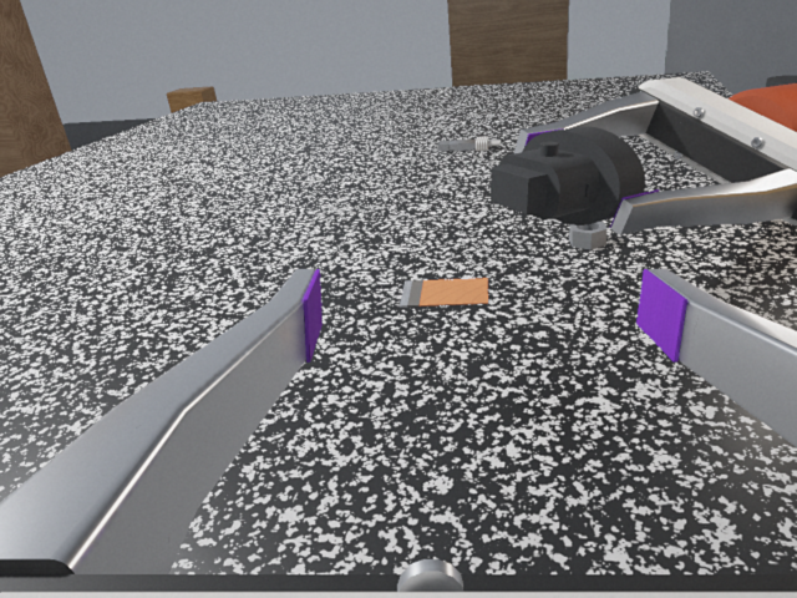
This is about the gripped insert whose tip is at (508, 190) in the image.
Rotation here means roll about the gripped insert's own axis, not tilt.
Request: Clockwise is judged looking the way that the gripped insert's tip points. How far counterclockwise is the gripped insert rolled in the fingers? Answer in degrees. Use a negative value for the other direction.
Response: -17.6
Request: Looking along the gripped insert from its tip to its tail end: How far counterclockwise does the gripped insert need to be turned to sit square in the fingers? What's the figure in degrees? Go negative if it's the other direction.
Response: -17.6
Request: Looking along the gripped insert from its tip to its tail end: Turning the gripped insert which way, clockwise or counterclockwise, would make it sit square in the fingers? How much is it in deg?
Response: 17.6° clockwise
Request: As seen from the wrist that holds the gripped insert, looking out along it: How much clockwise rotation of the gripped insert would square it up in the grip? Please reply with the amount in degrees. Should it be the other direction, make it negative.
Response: -17.6
